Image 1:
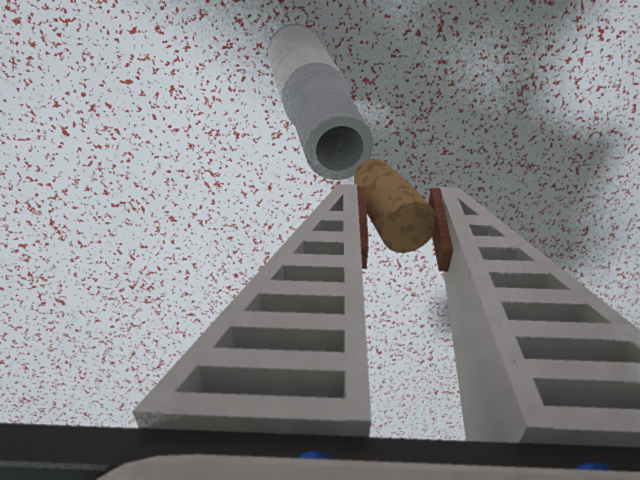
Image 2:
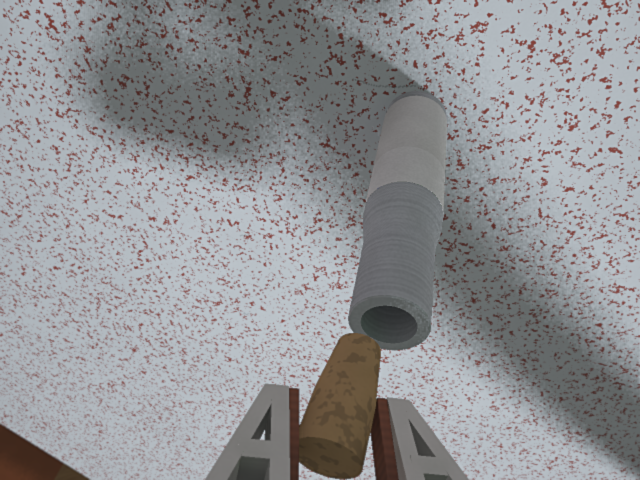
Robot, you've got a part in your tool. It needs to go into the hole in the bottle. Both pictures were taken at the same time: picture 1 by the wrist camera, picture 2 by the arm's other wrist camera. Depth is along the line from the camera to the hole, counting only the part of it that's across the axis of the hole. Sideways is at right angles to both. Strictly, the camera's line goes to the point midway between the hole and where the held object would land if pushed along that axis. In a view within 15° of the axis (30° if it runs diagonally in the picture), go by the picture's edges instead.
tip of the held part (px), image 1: [371, 175]
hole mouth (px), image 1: [339, 149]
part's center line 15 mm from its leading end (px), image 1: [391, 203]
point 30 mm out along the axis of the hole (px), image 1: [364, 202]
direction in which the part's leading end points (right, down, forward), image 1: [-0.25, -0.56, 0.79]
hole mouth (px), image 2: [388, 325]
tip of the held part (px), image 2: [359, 348]
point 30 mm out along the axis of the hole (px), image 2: [373, 441]
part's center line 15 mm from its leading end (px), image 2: [342, 405]
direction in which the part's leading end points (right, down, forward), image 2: [0.28, -0.62, 0.73]
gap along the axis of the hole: 11 mm
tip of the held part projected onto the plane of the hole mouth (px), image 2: [366, 309]
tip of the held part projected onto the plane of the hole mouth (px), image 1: [361, 157]
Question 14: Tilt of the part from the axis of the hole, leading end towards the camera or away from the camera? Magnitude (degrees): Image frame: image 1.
3° towards
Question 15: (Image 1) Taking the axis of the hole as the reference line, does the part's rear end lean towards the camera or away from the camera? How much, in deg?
3° away
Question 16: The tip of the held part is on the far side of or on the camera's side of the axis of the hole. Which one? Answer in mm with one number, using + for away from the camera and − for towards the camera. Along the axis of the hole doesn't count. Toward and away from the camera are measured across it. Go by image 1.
6
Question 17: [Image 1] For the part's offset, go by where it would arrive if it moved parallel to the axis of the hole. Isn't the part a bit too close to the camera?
No
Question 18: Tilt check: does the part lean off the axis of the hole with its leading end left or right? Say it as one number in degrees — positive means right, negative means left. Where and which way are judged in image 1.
-4
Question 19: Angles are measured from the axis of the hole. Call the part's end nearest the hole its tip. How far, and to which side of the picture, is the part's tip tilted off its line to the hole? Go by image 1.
4° to the left
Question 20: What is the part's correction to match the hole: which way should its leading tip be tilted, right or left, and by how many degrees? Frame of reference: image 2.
Left, 5 degrees
